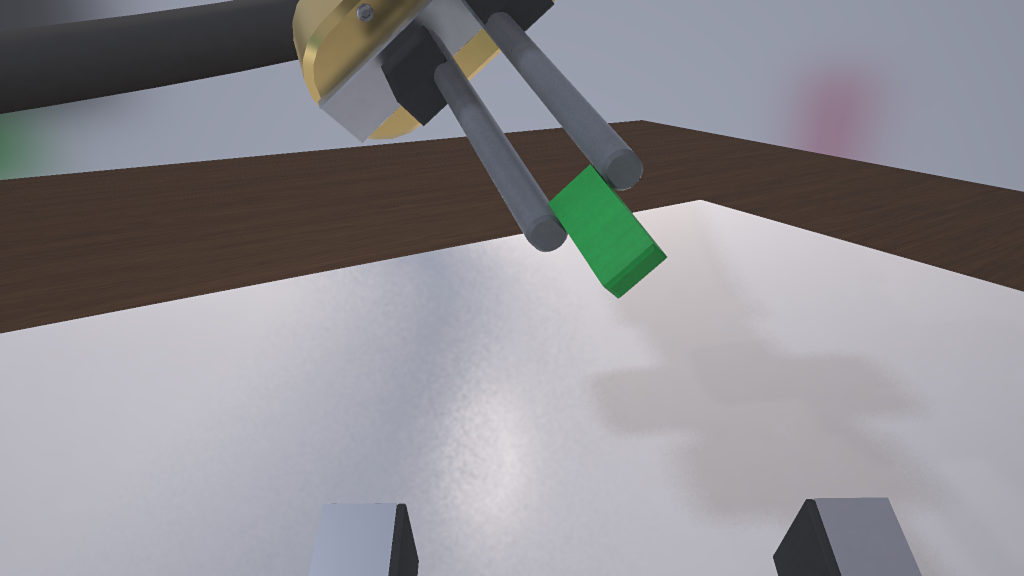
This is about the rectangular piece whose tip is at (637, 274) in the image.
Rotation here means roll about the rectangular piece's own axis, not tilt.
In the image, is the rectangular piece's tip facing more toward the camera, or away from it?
toward
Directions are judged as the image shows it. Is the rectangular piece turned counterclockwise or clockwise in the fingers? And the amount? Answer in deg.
counterclockwise, 3.0 degrees
